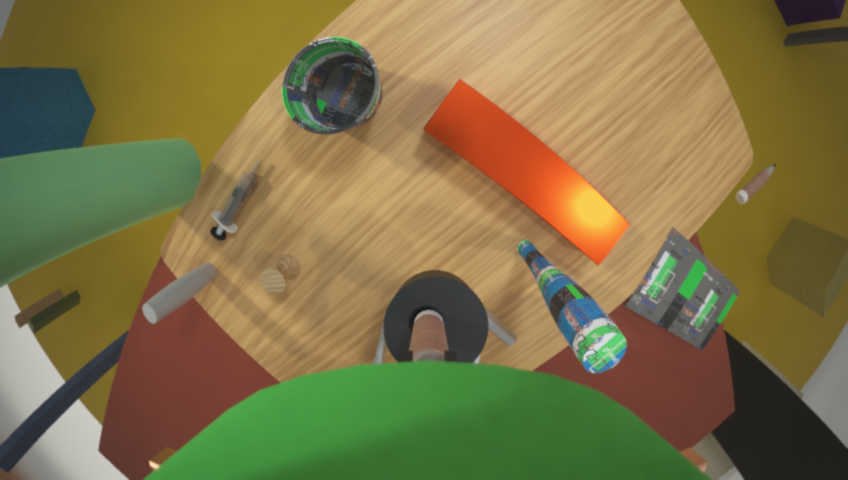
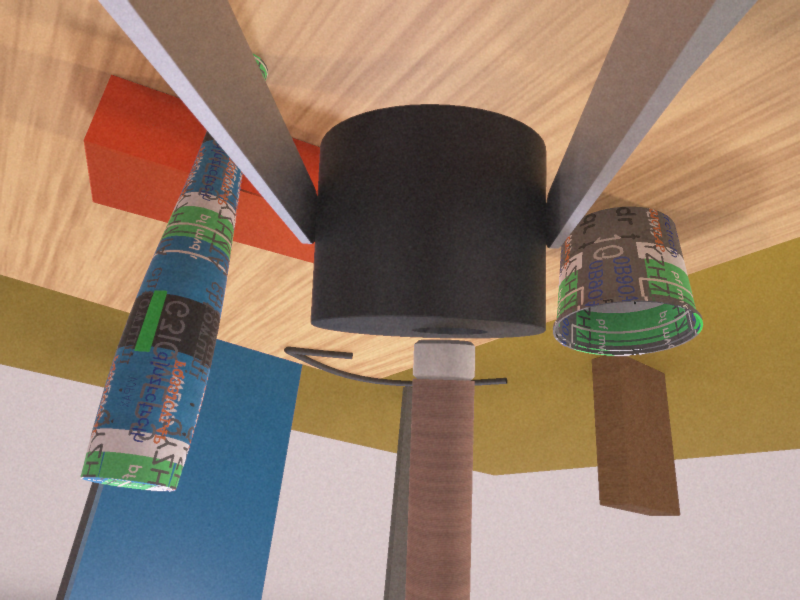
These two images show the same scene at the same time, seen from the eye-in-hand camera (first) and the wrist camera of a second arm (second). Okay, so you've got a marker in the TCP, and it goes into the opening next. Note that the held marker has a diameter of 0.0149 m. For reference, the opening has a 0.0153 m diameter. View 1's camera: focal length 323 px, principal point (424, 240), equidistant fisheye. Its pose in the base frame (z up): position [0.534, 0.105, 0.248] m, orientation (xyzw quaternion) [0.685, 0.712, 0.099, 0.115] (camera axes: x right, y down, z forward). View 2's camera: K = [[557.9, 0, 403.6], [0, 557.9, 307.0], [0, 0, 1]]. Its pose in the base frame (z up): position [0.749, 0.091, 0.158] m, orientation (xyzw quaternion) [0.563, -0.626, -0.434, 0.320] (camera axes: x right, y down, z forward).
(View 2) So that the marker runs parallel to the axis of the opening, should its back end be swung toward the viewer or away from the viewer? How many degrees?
0 degrees

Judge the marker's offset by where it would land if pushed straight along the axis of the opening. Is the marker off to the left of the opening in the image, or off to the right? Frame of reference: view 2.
It's off to the left.

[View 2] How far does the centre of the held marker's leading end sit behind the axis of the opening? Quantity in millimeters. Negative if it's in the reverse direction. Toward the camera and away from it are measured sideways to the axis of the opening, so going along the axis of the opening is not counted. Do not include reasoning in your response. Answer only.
0.4
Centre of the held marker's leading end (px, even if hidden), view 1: (428, 323)
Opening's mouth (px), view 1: (426, 323)
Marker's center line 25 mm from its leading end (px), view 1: (428, 338)
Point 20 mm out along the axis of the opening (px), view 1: (426, 333)
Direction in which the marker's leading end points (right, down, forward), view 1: [0.01, 0.01, 1.00]
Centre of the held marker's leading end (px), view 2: (444, 341)
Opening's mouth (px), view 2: (449, 331)
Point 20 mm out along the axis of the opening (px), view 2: (447, 414)
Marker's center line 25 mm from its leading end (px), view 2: (441, 446)
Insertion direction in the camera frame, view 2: [0.03, -0.99, 0.12]
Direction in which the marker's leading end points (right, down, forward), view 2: [0.04, -0.99, 0.13]
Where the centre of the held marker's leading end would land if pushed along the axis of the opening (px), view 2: (444, 331)
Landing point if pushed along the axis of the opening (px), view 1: (428, 322)
